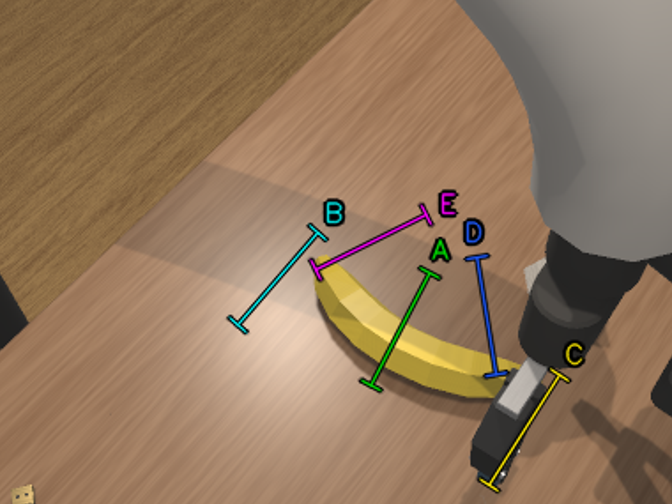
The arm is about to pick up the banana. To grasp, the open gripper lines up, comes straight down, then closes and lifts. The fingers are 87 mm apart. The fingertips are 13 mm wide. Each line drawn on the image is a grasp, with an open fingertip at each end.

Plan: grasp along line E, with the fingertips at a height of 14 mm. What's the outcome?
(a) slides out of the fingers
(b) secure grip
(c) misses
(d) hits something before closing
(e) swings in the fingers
d
